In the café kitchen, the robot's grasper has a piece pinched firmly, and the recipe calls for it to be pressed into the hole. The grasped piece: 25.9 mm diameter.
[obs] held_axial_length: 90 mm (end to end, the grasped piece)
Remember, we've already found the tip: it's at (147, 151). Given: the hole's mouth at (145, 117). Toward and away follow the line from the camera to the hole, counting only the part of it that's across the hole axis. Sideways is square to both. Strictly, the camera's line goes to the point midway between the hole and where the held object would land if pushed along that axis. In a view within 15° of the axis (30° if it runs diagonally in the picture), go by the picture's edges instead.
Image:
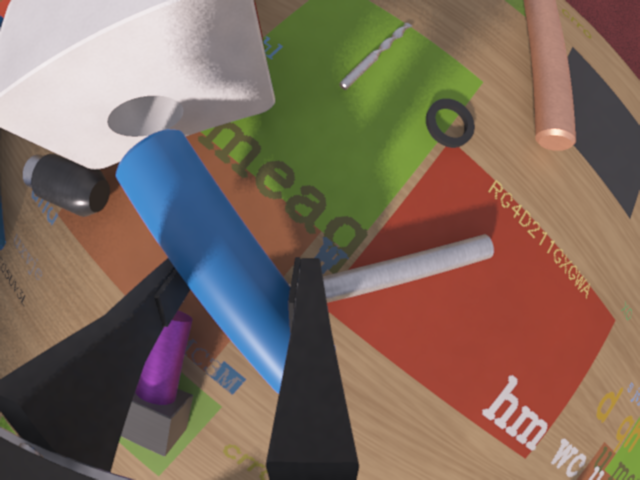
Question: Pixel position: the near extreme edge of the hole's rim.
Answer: (143, 96)

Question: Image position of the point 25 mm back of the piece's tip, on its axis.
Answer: (187, 213)

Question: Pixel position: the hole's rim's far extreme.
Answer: (147, 135)

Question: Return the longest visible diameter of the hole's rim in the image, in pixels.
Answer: 77

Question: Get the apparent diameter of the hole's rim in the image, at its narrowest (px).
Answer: 39

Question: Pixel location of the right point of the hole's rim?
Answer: (183, 112)

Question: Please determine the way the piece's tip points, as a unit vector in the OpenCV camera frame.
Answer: [-0.57, -0.81, -0.15]

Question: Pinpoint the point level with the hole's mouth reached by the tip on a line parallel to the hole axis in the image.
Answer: (143, 120)

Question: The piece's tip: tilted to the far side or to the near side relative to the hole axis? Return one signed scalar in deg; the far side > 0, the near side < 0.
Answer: -3

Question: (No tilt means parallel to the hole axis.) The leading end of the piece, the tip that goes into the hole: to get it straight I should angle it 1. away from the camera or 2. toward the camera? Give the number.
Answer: 1

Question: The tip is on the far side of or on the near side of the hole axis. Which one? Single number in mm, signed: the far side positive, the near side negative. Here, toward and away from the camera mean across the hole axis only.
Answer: 1.5
